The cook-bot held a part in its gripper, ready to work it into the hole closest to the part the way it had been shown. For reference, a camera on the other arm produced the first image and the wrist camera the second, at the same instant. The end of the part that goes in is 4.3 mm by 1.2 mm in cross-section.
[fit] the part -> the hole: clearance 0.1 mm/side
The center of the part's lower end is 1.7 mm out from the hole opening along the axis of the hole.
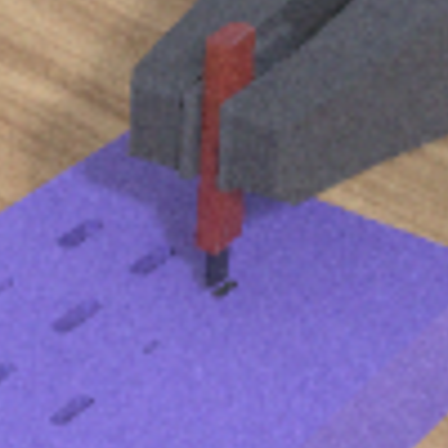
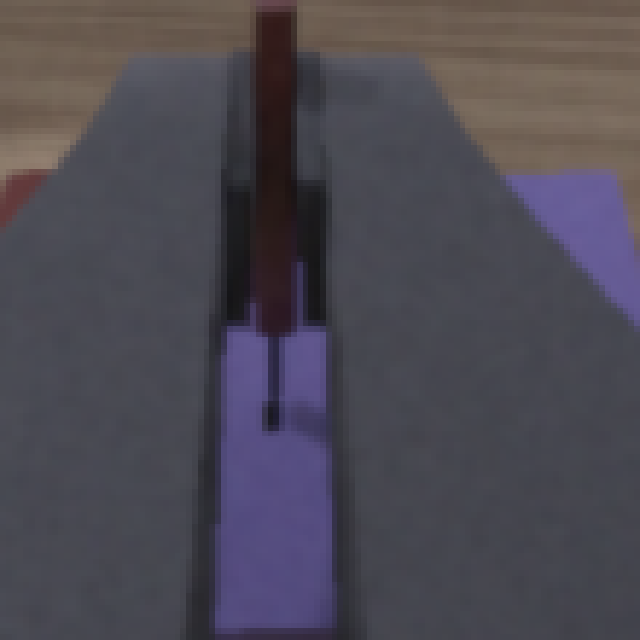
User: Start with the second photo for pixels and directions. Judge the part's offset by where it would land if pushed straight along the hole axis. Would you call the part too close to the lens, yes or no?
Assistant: No
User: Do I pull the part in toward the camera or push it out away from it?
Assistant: Pull it in toward the camera, 1.6 mm.
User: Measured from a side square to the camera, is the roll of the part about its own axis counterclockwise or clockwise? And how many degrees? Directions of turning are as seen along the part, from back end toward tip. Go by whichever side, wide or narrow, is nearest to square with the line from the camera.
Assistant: Hard to tell from this view: somewhere between 27 degrees clockwise and 17 degrees counterclockwise. I'd look again from closer, or from another side.
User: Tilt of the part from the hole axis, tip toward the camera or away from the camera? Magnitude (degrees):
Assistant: 0 degrees
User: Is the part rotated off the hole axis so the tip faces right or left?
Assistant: Left
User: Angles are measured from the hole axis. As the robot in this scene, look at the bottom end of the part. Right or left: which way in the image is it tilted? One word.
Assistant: left
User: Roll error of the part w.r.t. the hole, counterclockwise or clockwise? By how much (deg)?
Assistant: Hard to tell from this view: somewhere between 21 degrees clockwise and 22 degrees counterclockwise. A closer look or another angle would help.
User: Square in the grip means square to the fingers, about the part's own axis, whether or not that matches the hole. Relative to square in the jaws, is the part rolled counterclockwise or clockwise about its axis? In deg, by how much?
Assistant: Can't tell exactly from this view: probably between 37 degrees clockwise and 6 degrees counterclockwise. A closer look or another angle would help.
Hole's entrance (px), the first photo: [224, 289]
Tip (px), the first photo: [216, 281]
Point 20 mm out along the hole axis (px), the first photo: [240, 130]
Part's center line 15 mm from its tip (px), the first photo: [223, 160]
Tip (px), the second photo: [275, 383]
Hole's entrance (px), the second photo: [272, 415]
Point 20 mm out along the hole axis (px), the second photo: [260, 157]
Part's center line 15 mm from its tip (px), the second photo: [275, 191]
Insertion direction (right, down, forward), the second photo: [0.04, 0.97, 0.25]
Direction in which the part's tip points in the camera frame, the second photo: [0.00, 0.97, 0.25]
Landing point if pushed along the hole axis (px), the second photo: [276, 404]
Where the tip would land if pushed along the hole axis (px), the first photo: [215, 294]
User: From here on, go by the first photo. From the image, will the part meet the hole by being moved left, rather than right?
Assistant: No
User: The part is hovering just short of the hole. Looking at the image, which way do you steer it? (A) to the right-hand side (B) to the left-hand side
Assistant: A
